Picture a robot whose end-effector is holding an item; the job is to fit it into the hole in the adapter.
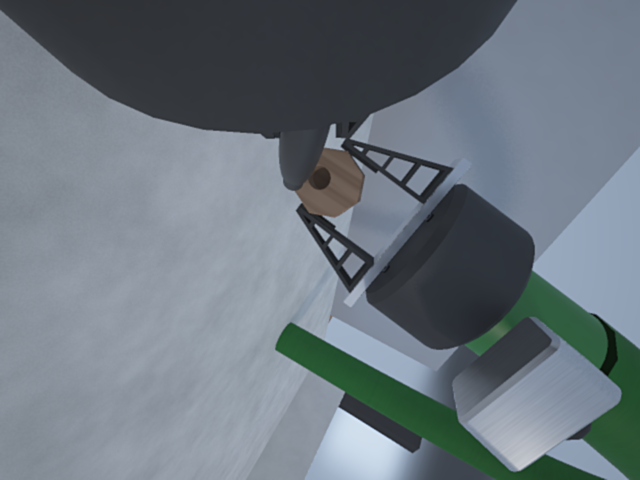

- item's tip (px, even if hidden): (293, 181)
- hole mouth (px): (319, 178)
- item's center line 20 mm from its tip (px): (297, 162)
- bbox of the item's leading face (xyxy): [283, 172, 302, 190]
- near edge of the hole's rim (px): (330, 179)
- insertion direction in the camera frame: [0.21, -0.17, 0.96]
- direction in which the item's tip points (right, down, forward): [-0.21, 0.26, 0.94]
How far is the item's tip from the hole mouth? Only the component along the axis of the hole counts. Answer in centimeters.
Unclear from nearly end-on: roughly 0.00 to 1.30 cm. A look from the side would settle it.
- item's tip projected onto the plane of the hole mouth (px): (295, 182)
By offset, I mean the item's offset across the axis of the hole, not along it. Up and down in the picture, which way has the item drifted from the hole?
Down
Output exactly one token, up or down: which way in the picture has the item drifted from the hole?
down
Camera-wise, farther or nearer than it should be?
Farther
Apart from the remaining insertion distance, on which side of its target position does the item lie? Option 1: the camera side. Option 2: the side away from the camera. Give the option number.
2
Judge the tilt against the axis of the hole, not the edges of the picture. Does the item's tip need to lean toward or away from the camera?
It needs to lean toward the camera.
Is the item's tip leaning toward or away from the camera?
It's leaning away from the camera.
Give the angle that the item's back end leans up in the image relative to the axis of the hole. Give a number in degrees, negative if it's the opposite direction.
+27
